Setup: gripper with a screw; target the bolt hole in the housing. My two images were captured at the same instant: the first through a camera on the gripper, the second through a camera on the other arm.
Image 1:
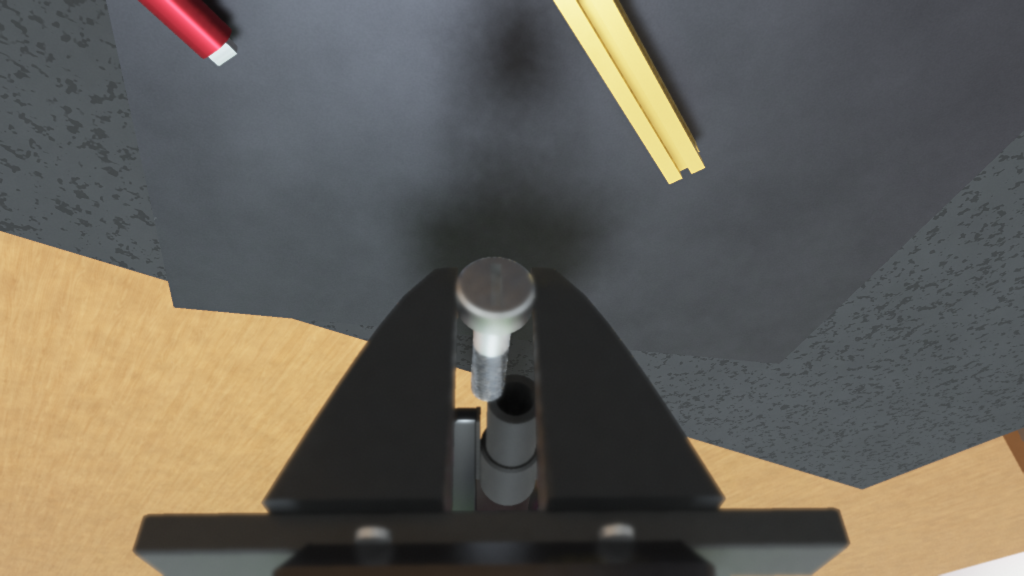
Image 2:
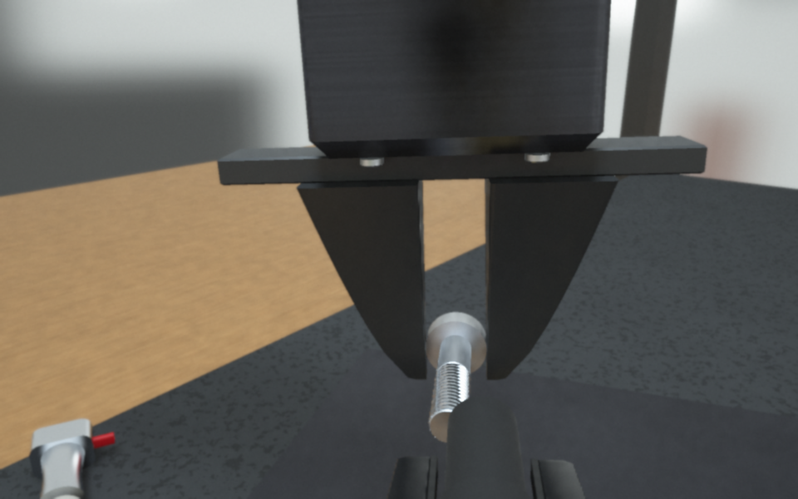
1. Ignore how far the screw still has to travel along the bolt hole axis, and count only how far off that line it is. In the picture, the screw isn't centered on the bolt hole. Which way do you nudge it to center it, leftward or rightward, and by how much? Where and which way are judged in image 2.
Rightward, 6.6 mm

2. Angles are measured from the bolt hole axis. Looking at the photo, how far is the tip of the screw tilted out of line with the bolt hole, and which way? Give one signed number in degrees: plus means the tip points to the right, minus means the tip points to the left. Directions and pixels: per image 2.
-2°

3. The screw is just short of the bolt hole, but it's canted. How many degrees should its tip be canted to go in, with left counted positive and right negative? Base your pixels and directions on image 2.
-2°

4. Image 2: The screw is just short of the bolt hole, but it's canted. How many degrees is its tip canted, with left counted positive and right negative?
+2°

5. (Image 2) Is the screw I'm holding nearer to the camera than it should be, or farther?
It's farther than it should be.

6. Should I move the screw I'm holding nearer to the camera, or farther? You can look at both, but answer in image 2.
I should move it nearer.

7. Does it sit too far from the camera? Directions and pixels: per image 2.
Yes.
